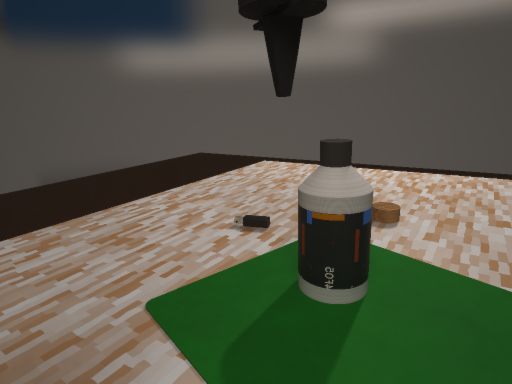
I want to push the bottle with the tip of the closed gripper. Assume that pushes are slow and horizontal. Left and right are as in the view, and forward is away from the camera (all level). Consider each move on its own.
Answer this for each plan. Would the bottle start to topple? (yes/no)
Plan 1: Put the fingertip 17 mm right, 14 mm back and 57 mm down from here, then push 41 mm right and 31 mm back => yes
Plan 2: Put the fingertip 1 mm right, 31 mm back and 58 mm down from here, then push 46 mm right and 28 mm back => yes
